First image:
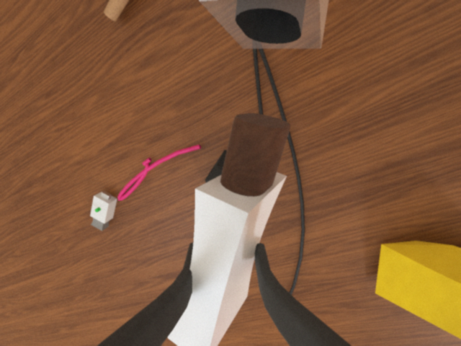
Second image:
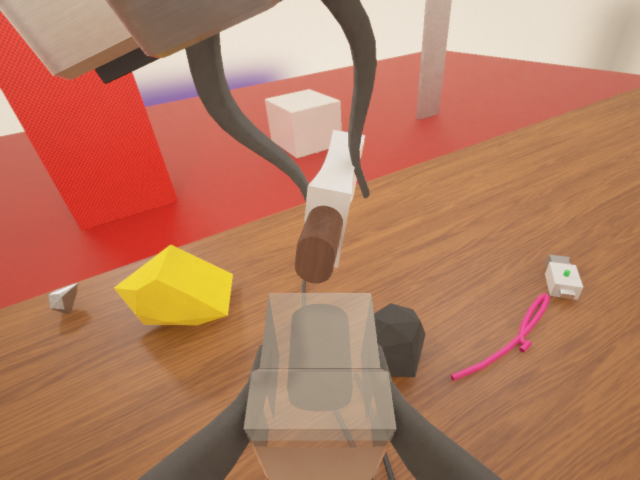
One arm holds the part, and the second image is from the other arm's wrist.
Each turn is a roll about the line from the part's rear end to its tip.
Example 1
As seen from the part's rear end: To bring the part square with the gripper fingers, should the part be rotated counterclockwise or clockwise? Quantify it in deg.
clockwise, 28°
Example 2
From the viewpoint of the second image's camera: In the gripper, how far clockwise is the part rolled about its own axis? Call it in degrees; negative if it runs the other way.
28
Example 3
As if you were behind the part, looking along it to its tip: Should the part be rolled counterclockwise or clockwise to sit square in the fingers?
clockwise
